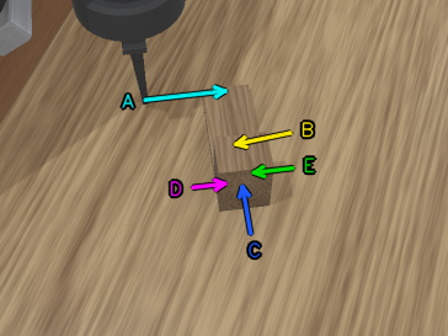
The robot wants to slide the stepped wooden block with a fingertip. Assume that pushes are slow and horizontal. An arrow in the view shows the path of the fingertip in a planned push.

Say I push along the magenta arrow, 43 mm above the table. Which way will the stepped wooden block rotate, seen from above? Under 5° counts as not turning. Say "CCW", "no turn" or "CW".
CCW
